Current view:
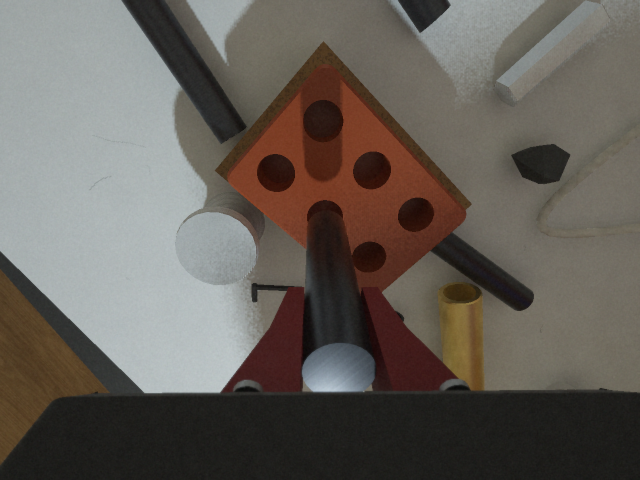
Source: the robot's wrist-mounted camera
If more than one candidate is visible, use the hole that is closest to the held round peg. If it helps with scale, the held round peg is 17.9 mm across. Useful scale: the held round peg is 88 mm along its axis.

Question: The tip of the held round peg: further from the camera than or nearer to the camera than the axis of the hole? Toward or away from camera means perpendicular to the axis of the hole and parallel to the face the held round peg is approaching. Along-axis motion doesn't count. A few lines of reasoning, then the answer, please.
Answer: Leading end at (326, 228), hole at (324, 217)
Gap along the axis ≈ 18.1 mm
Pushed straight in, it lands at (324, 215)
Its miss has a component of 1.8 px nearer to the camera
Scale that way ≈ 1.84 px/mm
Offset = 1.8 / 1.84 = 1.0 mm
Answer: nearer
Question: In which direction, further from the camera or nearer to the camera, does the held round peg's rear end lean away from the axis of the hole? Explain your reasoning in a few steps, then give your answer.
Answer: Leading end at (326, 228)
50 mm back along its center line: (331, 286)
If it were straight, that would be at (331, 281)
The difference has a component of 5.3 px further from the camera
At about 2.6 px/mm, that's 5.3 / 2.6 = 2.0 mm
Its rear end leans asin(2.0 / 50) = 2° that way, so its leading end points nearer to the camera
Answer: further
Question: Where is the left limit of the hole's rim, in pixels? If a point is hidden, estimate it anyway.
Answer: (307, 219)
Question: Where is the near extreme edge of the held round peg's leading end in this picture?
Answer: (324, 210)
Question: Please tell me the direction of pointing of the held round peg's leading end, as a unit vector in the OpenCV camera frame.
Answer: [-0.02, -0.42, 0.91]
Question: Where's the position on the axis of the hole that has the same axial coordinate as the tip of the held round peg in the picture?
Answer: (326, 230)
